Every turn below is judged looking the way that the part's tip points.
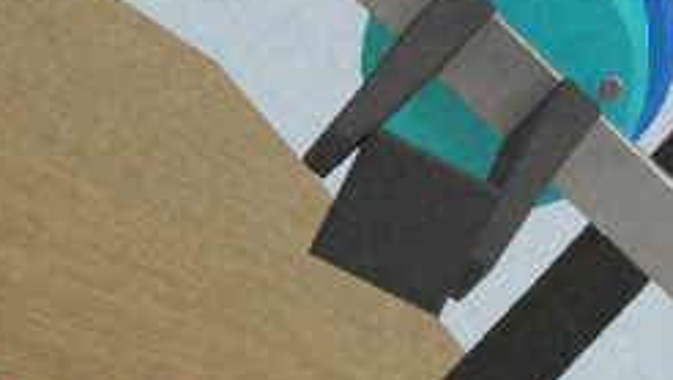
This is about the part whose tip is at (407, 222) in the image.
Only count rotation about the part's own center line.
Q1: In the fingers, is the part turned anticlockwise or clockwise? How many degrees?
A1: 16 degrees clockwise

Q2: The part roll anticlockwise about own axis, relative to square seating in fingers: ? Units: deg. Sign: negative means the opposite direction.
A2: -16
